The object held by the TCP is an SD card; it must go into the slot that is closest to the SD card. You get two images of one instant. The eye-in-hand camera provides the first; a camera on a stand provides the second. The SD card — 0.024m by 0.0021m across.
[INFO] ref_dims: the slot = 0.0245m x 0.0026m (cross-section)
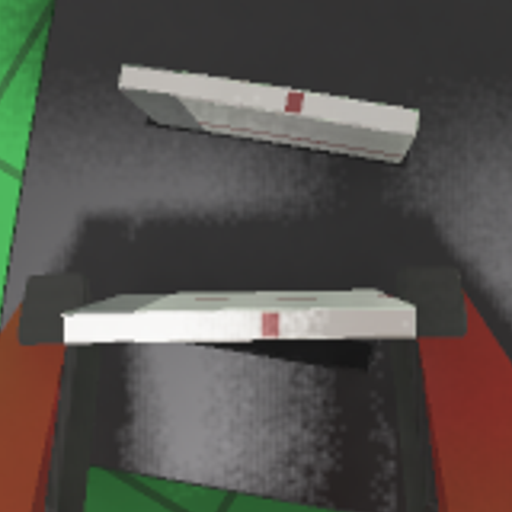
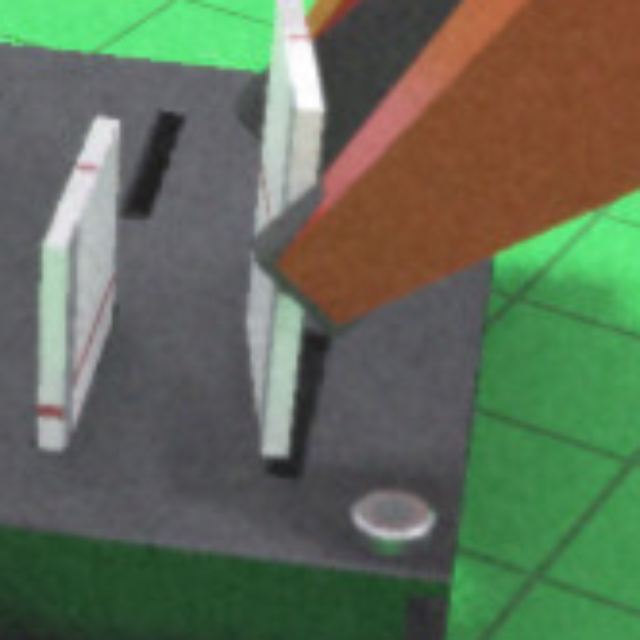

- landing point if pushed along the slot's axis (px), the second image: (265, 395)
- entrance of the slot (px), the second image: (300, 399)
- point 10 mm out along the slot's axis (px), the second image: (308, 301)
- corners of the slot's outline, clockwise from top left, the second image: (302, 328), (330, 332), (298, 477), (267, 473)
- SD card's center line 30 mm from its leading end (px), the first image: (239, 323)
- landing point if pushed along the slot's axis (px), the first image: (248, 303)
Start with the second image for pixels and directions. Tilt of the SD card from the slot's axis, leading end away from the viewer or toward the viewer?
toward
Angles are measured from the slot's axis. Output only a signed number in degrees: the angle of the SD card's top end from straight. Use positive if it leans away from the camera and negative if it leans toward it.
3.0
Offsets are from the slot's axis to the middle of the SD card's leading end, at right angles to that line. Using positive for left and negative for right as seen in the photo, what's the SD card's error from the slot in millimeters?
+3.1 mm
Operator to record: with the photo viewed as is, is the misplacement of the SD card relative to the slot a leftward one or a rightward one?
Leftward
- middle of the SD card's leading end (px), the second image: (265, 388)
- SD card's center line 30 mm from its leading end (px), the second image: (297, 70)
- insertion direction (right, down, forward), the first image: [0.06, -0.09, 0.99]
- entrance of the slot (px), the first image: (243, 335)
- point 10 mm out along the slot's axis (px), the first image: (234, 340)
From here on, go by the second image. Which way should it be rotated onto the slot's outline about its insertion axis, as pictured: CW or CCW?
CW
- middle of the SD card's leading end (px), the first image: (248, 303)
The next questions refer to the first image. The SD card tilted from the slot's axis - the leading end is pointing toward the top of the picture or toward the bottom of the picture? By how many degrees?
up, 1.5°
